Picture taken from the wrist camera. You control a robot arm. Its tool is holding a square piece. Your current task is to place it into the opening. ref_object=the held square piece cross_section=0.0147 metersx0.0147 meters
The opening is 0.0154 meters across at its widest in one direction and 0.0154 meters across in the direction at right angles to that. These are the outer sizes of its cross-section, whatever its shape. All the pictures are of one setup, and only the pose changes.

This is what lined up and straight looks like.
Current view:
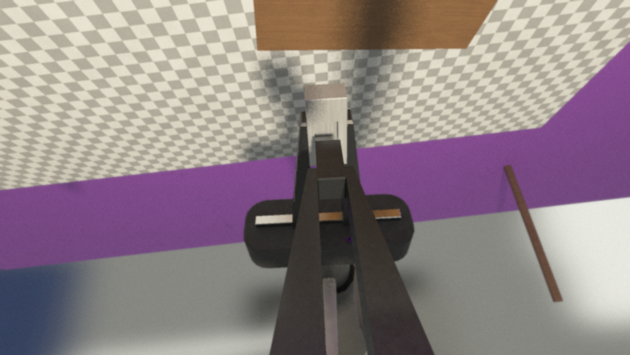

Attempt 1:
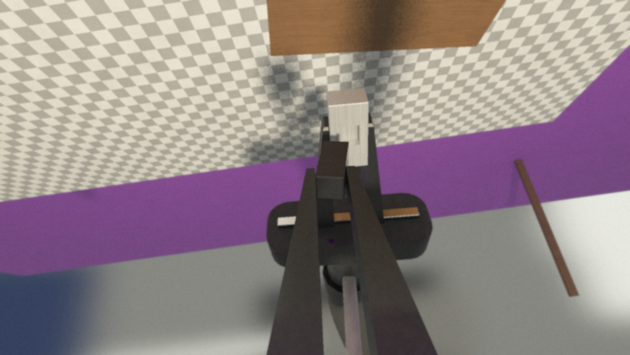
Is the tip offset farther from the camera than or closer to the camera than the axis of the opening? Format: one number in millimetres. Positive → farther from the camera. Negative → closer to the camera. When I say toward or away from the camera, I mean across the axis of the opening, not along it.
-8

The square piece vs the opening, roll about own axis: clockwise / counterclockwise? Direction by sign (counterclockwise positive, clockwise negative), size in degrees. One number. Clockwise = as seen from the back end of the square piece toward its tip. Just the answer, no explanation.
-2

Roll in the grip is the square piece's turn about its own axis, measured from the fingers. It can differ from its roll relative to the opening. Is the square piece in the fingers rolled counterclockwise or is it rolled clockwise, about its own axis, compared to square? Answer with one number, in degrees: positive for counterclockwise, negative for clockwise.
0

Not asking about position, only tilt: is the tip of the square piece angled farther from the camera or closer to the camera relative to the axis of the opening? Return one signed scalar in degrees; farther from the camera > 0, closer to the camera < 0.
4

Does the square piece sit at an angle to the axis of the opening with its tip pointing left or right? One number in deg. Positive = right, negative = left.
10
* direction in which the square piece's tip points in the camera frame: [0.15, -0.61, 0.78]

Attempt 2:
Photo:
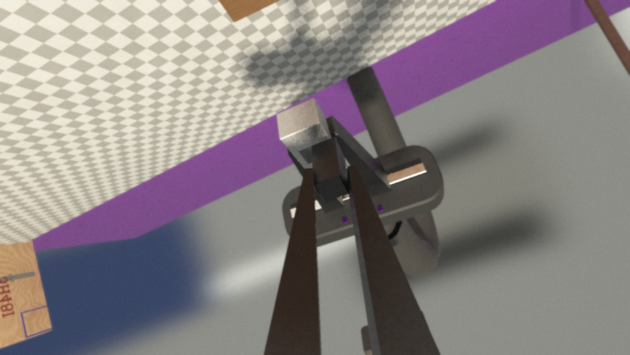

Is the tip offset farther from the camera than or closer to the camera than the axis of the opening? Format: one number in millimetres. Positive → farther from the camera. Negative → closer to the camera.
-8

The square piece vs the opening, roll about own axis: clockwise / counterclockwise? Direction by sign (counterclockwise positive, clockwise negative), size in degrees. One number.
-1

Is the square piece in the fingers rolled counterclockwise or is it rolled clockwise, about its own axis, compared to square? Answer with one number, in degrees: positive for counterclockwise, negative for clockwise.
21

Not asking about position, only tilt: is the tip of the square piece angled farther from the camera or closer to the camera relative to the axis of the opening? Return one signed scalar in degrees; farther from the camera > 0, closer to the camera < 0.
16

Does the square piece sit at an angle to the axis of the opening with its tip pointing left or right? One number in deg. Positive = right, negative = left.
5
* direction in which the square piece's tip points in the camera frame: [-0.03, -0.64, 0.77]

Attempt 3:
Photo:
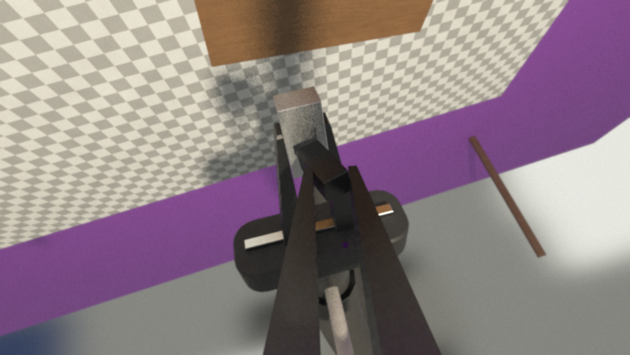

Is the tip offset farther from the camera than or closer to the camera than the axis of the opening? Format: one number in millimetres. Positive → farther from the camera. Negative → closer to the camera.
5

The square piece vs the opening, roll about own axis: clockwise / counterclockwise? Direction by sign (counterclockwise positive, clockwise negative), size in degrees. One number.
4

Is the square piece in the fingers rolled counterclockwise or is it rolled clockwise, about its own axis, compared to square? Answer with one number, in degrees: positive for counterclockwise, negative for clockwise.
10

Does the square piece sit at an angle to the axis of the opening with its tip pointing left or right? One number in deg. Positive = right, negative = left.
-14
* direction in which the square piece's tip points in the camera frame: [-0.44, -0.53, 0.73]

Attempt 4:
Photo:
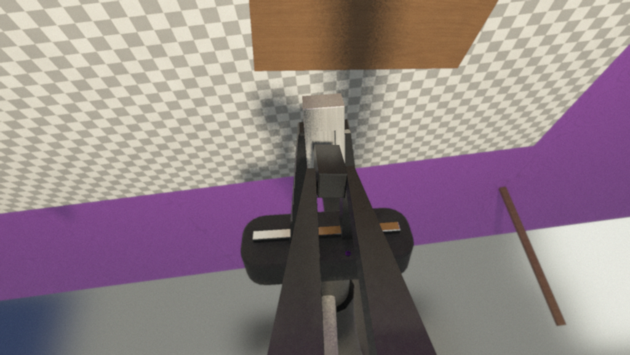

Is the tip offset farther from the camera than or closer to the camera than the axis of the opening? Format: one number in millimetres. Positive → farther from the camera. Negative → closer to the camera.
0

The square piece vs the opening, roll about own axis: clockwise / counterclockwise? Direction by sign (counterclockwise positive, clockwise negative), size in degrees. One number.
-6

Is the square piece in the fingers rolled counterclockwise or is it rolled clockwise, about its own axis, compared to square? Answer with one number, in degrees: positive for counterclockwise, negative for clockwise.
-6

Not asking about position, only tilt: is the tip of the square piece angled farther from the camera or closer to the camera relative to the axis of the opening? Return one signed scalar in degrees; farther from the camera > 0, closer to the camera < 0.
4

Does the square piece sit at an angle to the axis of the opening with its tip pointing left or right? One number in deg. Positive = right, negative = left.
-2
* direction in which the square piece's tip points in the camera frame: [-0.06, -0.51, 0.86]

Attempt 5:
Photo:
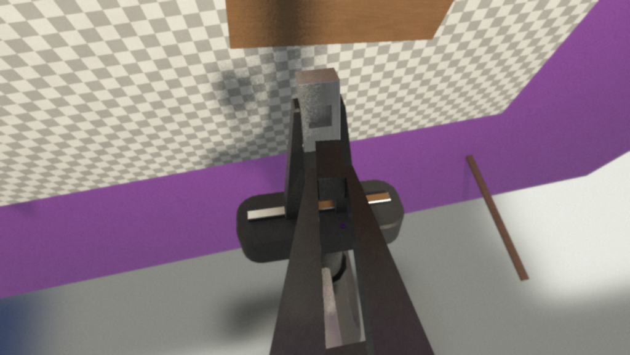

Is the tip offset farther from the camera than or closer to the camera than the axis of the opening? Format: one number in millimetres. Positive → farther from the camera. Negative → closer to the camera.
6

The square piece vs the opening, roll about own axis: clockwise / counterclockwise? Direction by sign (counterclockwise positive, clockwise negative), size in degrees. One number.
0

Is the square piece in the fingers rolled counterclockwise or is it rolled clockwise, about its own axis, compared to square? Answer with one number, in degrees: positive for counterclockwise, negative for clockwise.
0

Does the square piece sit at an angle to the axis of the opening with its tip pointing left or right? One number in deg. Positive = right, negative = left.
7
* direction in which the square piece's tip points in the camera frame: [-0.03, -0.64, 0.77]

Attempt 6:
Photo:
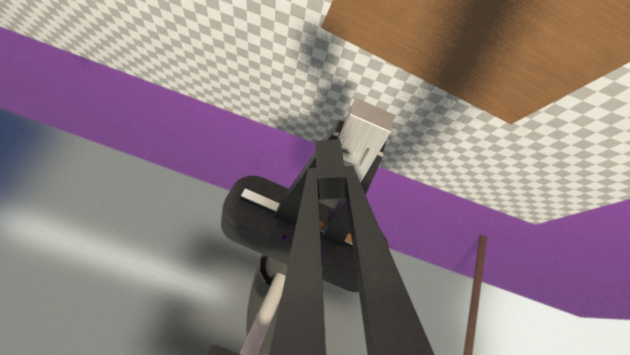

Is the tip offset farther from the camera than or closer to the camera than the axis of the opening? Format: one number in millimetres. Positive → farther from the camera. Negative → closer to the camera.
-1

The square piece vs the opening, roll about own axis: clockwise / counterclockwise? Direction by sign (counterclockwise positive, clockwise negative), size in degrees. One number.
22

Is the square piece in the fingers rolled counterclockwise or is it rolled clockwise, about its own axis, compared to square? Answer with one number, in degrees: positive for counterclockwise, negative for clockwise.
0

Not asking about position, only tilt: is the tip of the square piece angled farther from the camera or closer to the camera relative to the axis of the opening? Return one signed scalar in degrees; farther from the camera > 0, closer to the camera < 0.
4

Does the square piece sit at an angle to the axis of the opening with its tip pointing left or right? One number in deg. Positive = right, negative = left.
-16
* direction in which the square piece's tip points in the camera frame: [-0.03, -0.64, 0.77]

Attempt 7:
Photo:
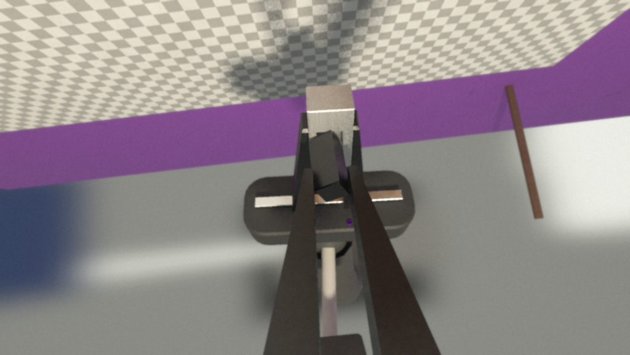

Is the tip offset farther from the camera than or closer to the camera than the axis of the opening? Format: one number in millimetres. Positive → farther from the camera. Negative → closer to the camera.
-1

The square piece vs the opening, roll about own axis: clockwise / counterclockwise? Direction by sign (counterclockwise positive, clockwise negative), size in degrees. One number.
26

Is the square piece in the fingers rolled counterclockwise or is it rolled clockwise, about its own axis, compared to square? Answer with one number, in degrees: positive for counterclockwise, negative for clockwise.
26

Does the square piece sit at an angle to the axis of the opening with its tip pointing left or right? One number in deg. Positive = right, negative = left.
-3
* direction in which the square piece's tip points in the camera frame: [-0.09, -0.80, 0.59]
